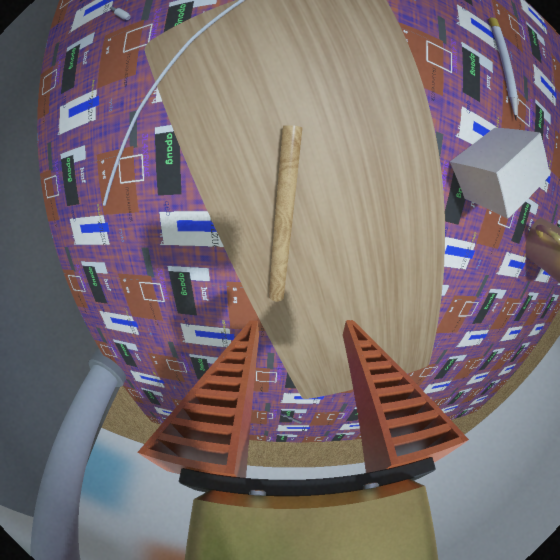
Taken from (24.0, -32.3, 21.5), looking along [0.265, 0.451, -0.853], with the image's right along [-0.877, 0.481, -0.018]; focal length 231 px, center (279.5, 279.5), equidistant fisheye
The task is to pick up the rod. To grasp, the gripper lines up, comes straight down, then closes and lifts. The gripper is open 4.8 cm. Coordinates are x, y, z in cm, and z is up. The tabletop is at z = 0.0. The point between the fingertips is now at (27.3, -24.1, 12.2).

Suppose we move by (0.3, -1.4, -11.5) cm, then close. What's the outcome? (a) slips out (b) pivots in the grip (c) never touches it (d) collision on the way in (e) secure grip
e

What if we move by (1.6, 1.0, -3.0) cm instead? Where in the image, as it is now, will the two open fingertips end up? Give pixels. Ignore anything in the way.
(251, 315) and (319, 315)

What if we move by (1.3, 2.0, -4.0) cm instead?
(263, 314) and (326, 314)

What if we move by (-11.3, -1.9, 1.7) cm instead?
(466, 221) and (520, 233)

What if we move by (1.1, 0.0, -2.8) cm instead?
(247, 305) and (320, 305)

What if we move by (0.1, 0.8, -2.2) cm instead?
(267, 313) and (340, 313)

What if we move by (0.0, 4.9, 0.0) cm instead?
(297, 373) and (364, 370)

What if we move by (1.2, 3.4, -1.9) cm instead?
(271, 346) and (337, 345)

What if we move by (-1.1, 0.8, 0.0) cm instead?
(282, 331) and (365, 329)
